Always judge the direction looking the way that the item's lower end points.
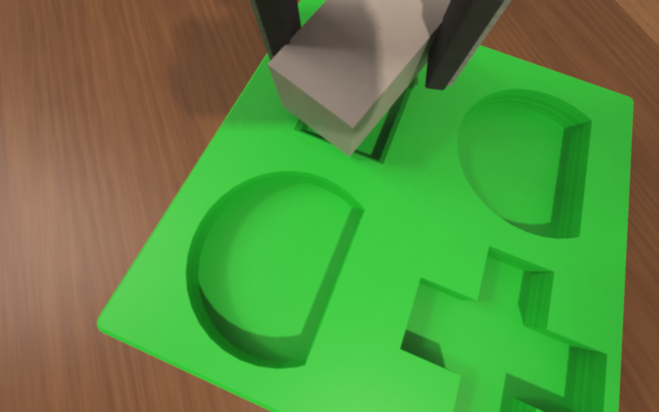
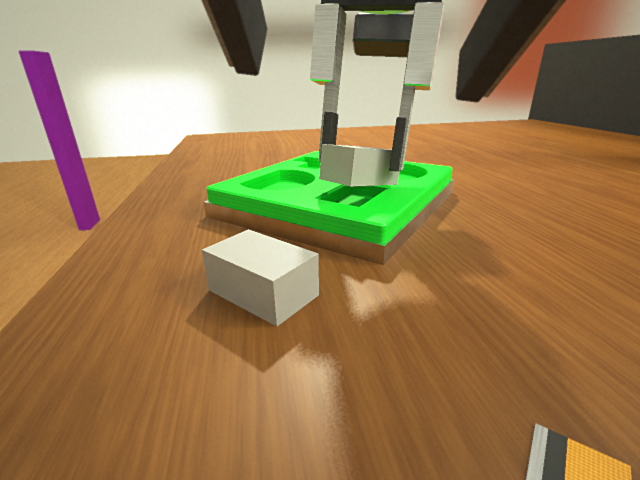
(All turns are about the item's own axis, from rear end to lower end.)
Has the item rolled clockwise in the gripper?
Yes
